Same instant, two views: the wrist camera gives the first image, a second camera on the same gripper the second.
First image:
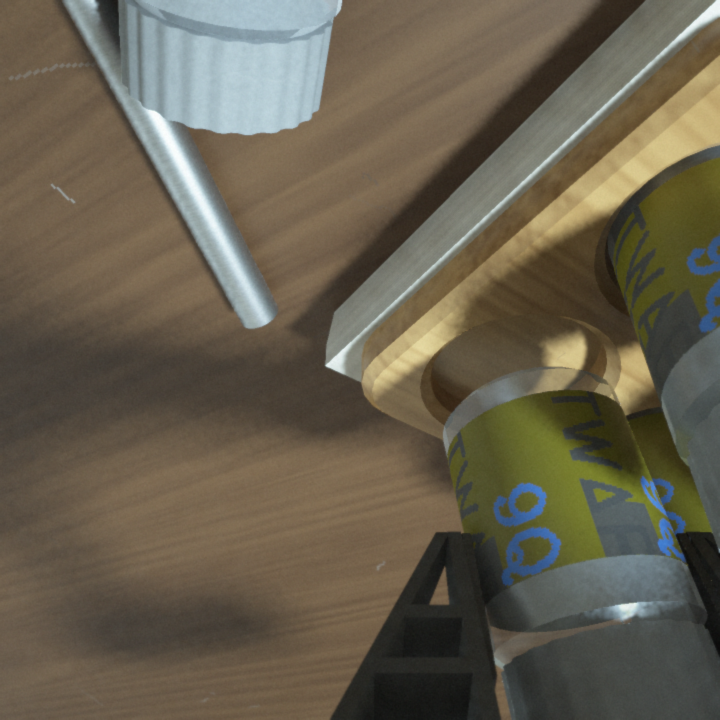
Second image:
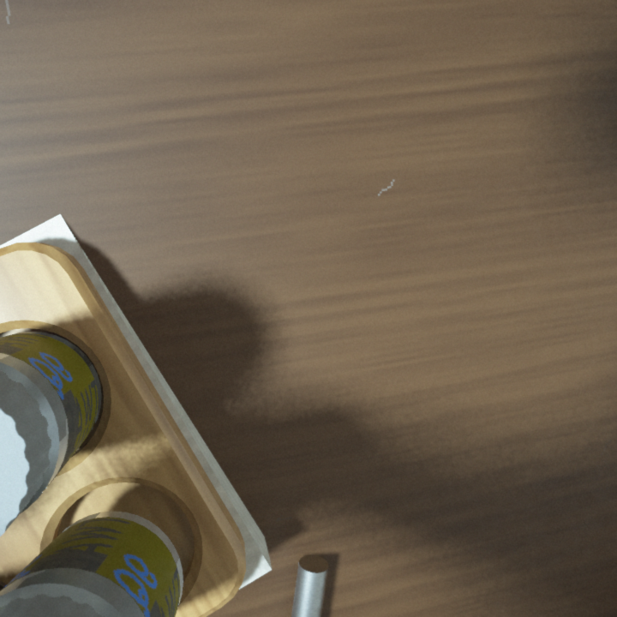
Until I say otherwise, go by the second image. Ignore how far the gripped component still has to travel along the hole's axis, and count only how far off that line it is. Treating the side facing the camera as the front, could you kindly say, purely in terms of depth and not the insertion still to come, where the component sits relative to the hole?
Behind it
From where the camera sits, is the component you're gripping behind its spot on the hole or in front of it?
Behind
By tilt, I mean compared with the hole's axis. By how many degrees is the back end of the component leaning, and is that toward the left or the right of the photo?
7°, toward the left.
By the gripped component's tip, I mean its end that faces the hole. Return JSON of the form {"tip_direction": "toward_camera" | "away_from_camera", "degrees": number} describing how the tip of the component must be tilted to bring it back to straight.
{"tip_direction": "toward_camera", "degrees": 4}
